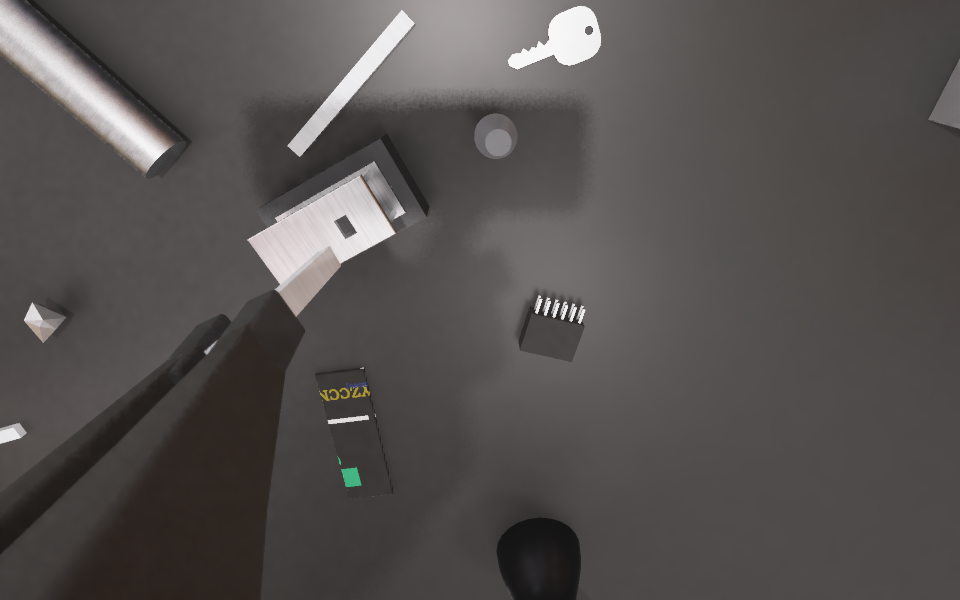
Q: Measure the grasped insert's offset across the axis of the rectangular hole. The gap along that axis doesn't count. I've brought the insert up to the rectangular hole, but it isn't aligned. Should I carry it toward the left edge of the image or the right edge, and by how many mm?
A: The left edge, 3.3 mm
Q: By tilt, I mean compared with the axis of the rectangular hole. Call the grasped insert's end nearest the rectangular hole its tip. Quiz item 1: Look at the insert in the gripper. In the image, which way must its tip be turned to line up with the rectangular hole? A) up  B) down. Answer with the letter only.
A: A
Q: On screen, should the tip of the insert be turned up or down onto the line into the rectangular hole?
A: up
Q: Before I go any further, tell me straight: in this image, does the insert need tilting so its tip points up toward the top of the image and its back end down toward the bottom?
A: Yes
